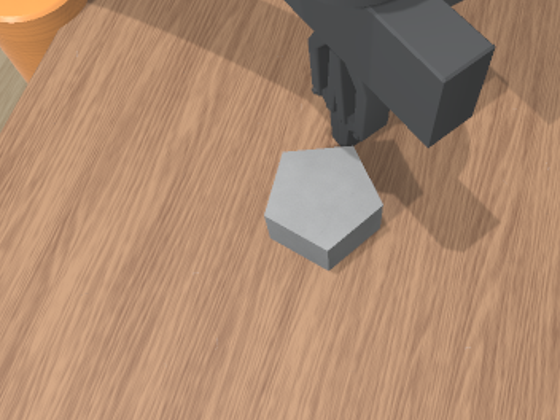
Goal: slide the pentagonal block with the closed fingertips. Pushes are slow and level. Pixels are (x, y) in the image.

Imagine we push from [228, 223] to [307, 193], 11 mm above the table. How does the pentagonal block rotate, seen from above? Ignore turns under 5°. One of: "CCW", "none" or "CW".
CW
